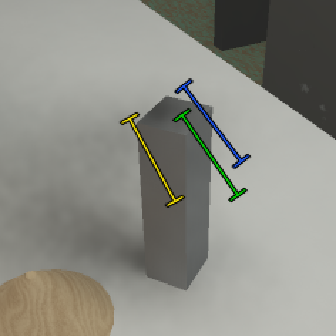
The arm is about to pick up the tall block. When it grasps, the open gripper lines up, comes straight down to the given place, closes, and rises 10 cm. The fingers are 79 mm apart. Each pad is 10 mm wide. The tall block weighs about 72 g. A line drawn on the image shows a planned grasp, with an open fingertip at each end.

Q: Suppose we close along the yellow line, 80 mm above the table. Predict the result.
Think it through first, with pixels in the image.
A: Open fingertips: (129, 118) and (175, 201)
Way in: clear.
The fingers overlap it by 23 mm from their tips.
They only catch its edge, so the first finger pushes it aside.
Answer: A finger catches its edge, and pushes it aside.
